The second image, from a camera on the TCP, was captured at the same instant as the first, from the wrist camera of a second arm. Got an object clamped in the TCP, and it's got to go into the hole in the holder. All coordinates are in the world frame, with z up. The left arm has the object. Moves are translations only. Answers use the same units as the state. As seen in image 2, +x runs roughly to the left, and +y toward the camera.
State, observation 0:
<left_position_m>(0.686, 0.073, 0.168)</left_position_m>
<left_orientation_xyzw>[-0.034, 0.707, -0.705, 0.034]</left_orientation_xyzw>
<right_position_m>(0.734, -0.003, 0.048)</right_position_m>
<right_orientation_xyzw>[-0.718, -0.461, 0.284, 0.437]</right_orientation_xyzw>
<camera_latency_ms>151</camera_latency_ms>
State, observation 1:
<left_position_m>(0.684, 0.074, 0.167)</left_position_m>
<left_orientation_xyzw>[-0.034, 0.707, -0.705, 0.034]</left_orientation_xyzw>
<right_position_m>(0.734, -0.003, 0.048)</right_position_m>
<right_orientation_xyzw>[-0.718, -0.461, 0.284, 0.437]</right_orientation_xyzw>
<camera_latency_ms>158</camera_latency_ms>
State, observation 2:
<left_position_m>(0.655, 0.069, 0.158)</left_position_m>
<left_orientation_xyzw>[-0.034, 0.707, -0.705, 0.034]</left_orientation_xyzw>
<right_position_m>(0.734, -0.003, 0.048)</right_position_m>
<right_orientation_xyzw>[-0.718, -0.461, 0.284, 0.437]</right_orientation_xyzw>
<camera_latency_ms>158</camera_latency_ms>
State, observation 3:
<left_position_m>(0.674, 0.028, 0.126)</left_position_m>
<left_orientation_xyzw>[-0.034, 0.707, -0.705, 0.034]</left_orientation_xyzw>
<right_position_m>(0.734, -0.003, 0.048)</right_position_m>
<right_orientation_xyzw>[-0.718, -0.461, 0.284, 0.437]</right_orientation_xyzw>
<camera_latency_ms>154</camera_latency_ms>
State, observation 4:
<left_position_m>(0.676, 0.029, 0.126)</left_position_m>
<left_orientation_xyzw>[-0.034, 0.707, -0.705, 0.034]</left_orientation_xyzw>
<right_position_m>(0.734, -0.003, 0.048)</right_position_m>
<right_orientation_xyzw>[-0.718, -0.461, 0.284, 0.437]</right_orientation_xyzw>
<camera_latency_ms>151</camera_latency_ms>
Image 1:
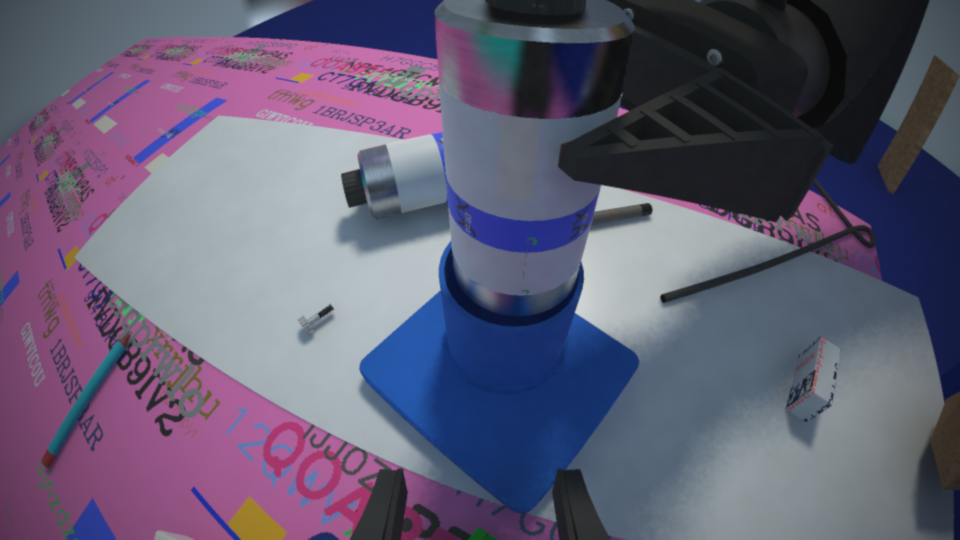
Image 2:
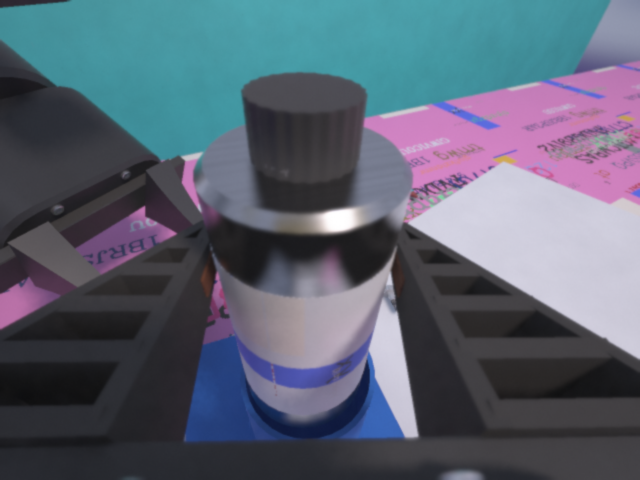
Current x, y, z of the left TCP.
(0.676, 0.029, 0.126)

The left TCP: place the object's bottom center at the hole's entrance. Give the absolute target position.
(0.675, 0.028, 0.124)

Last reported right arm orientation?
[-0.718, -0.461, 0.284, 0.437]
